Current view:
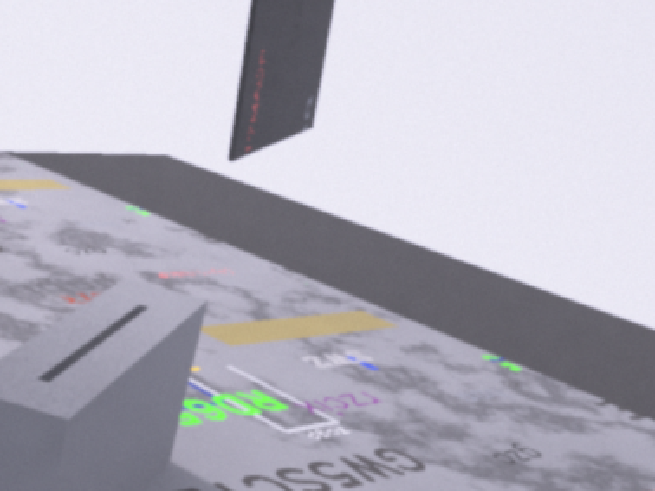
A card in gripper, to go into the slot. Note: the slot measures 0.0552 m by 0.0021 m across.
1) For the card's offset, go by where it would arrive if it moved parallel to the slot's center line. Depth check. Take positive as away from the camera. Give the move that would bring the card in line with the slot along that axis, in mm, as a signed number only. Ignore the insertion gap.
+4.7
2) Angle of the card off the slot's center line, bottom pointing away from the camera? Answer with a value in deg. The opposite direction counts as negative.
-1
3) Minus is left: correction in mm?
-21.9 mm
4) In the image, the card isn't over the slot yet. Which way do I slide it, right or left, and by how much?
Left, 21.9 mm
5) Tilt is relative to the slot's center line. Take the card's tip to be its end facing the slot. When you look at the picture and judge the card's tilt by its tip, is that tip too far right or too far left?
The tip is too far right.
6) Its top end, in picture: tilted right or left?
left
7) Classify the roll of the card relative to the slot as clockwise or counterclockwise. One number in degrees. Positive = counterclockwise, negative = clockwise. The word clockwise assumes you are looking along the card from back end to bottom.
-2
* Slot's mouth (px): [99, 339]
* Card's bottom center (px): [275, 143]
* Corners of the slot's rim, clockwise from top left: [37, 378], [138, 304], [148, 307], [49, 382]
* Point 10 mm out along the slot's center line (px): [109, 285]
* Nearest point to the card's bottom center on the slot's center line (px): [143, 114]
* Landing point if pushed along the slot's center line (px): [218, 372]
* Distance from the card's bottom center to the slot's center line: 22.4 mm
